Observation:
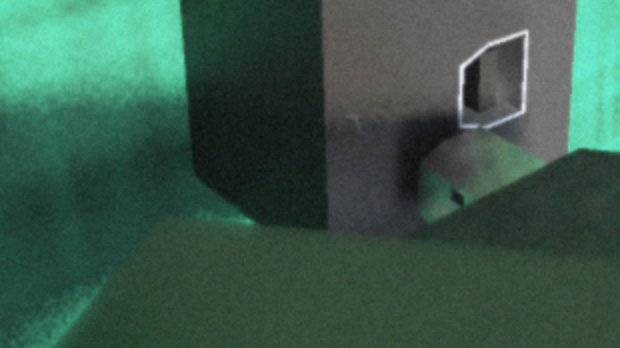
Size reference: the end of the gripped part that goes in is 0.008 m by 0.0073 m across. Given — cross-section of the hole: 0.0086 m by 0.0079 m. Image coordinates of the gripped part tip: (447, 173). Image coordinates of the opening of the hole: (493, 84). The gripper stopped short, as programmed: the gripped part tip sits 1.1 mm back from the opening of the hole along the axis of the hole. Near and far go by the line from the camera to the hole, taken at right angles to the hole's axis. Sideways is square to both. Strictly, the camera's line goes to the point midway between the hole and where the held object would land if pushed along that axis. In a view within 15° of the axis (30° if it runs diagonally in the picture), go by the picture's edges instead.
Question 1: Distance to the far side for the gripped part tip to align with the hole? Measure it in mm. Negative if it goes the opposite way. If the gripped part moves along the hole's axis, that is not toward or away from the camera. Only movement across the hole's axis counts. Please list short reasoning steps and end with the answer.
Tip at (447, 173), hole at (493, 84)
Gap along the axis ≈ 1.1 mm
Pushed straight in, it lands at (440, 169)
Its miss has a component of 2.2 px to the near side
Scale that way ≈ 6.88 px/mm
Offset = 2.2 / 6.88 = 0.3 mm
=> 0.3

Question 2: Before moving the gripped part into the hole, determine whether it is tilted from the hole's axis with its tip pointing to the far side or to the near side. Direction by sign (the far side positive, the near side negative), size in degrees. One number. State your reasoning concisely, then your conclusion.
If it were straight, the gripped part would be seen about 49° from end-on
It's seen about 50° from end-on
Its rear end leans 50 - 49 = 1° to the far side, so its tip points to the near side
=> -1

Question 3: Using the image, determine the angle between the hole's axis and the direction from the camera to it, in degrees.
49°

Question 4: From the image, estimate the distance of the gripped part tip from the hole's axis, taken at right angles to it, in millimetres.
9.5 mm
